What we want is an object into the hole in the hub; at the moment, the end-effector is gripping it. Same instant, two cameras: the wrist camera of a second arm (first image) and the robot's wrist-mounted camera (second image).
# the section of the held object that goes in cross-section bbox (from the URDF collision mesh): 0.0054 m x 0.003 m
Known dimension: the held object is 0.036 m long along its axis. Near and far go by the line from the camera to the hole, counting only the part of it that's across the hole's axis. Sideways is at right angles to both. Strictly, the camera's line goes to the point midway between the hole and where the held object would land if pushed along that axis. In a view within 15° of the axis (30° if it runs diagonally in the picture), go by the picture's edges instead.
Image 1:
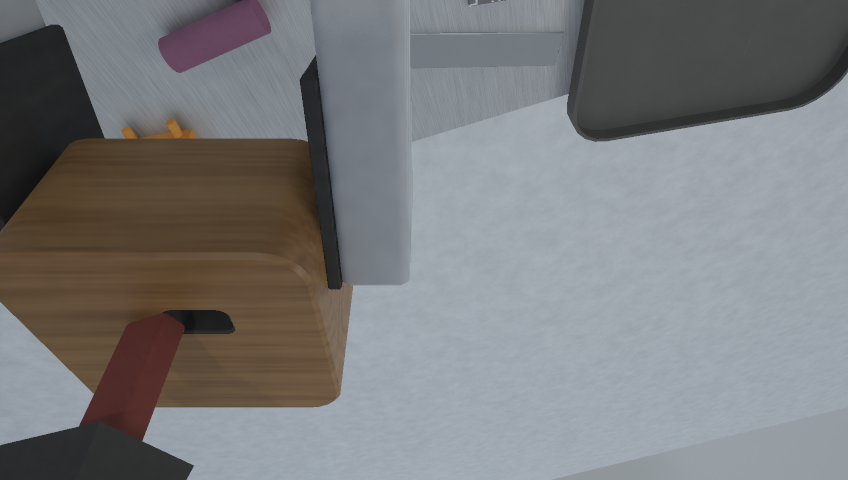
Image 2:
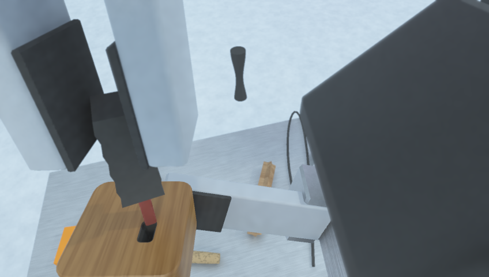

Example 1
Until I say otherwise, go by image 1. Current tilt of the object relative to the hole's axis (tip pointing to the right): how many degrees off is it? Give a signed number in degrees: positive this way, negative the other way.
0

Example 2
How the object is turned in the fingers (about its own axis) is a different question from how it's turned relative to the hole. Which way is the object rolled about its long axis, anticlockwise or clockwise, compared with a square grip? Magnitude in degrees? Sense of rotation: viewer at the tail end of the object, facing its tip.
anticlockwise, 24°

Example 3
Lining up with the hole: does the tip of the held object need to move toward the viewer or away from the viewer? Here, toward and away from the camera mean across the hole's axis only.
toward

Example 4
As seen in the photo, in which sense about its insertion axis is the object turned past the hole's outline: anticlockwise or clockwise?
anticlockwise

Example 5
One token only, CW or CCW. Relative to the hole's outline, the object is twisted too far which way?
CCW
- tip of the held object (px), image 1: (156, 325)
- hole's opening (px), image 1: (199, 322)
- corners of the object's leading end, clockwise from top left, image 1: (124, 324), (165, 311), (188, 327), (147, 339)
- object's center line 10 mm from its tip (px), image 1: (114, 423)
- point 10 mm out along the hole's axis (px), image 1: (164, 420)
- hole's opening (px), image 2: (147, 231)
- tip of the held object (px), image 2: (149, 217)
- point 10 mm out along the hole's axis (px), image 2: (139, 206)
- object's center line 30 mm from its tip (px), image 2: (123, 128)
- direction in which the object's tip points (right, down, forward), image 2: [-0.02, 0.78, 0.62]
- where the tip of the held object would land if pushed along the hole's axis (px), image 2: (149, 217)
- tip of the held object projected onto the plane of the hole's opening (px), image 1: (156, 324)

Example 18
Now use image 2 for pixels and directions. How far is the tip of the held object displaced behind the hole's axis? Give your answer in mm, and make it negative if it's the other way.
4.0
